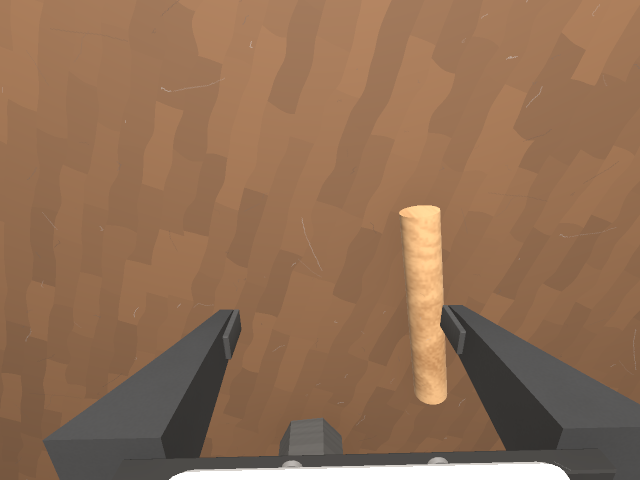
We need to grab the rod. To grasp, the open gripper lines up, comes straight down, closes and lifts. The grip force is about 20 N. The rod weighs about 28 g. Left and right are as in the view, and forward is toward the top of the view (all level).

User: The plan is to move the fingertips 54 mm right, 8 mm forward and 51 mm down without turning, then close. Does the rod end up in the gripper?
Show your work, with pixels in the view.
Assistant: Open fingertips: (347, 258) and (500, 255)
Their height above the table: 3 mm
Way in: clear.
The fingers overlap it by 18 mm from their tips.
Width at the pads: 22 mm
Once gripped, the pads press on it about 5° from head-on.
Weight: about 28 g
Center of mass: (425, 311), 34 mm horizontally from the middle of where it's gripped
The pads can hold that.
Answer: Yes.

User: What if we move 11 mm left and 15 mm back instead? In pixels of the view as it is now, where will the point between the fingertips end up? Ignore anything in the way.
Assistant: (316, 344)

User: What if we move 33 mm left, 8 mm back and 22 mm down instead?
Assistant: (276, 306)

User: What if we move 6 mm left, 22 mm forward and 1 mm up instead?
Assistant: (328, 274)

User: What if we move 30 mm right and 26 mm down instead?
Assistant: (393, 288)

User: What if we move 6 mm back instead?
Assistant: (340, 327)
